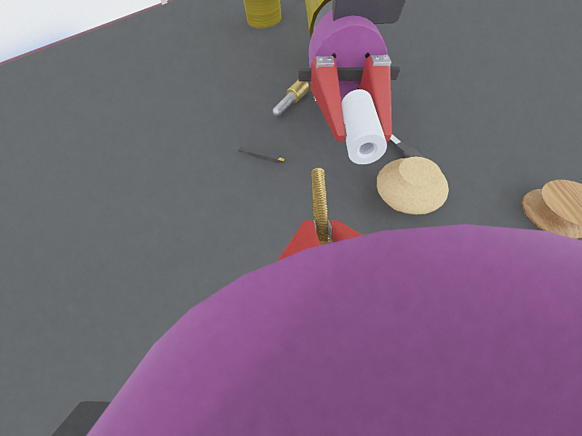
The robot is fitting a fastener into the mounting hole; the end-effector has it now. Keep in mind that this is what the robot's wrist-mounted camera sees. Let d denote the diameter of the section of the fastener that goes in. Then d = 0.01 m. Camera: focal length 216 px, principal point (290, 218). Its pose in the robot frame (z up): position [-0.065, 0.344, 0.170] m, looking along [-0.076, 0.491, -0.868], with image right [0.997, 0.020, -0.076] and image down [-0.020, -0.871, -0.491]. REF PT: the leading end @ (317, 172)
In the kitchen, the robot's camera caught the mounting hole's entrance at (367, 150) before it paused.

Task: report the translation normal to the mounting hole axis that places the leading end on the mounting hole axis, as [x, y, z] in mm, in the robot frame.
[38.3, 0.1, 2.0]

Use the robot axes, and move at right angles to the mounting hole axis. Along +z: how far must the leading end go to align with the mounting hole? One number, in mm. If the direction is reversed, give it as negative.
2.0

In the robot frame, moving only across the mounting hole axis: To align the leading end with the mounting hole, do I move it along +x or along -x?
+x

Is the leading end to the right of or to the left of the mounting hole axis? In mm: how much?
37.7 mm left

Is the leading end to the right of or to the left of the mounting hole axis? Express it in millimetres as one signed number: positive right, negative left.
-37.7

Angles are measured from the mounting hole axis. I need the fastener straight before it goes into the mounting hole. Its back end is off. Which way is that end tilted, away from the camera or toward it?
Away from the camera.

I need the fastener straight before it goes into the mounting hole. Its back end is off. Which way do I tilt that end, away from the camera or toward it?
Toward the camera.

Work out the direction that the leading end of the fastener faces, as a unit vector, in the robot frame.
[0.00, 1.00, 0.01]

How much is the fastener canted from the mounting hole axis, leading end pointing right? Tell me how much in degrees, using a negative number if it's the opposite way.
1

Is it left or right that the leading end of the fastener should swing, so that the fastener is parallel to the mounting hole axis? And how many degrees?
1 degree left

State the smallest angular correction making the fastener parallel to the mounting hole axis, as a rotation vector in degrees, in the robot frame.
[-5, 0, 0]

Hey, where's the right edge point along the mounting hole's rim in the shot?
(374, 148)

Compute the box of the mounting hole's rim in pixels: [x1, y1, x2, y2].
[359, 144, 374, 156]

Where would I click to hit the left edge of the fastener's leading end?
(311, 173)

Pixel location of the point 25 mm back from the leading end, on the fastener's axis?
(319, 200)

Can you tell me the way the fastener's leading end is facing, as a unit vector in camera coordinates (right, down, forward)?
[0.02, -0.88, 0.48]

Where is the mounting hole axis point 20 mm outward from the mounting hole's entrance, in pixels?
(371, 169)

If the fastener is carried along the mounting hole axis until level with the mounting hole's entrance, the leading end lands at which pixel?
(316, 154)
